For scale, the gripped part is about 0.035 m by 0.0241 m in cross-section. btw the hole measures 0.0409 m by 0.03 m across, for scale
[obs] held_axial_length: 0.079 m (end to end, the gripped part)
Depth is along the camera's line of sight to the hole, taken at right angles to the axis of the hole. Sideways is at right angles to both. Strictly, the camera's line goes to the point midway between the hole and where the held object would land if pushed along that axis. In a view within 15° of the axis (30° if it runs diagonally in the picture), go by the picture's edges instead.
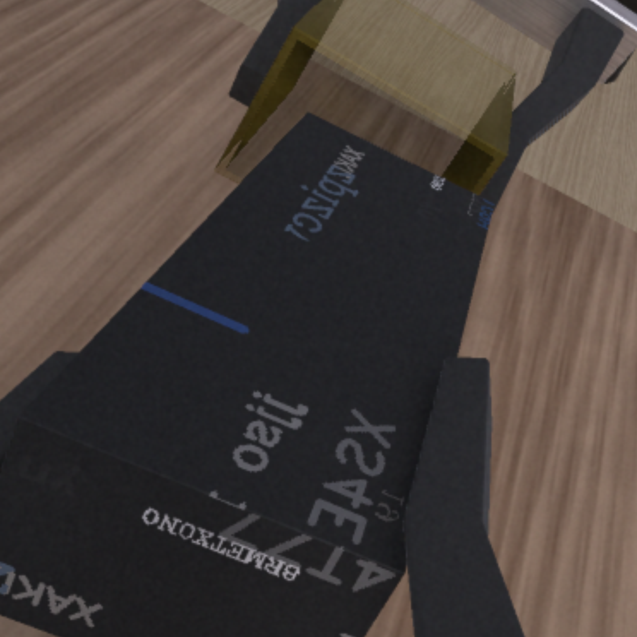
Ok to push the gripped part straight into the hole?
Not yet. Swing the gripped part's rear end 3 degrees to the right, pivoting on its tip. Twist it 6 degrees clockwise, as seen from its rear end. Move the gripped part 6.2 mm to the left. Then guide it straight in.
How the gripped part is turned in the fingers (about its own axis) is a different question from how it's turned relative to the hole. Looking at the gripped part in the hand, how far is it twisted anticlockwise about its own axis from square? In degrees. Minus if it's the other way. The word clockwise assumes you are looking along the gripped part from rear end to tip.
-28
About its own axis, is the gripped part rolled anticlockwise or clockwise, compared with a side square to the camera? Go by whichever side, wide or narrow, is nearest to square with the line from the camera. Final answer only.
Anticlockwise
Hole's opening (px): [359, 163]
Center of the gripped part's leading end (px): [375, 213]
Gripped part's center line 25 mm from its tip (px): [336, 286]
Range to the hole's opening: 16.4 cm
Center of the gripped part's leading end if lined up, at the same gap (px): [345, 193]
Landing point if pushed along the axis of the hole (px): [387, 183]
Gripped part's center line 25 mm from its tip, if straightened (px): [344, 289]
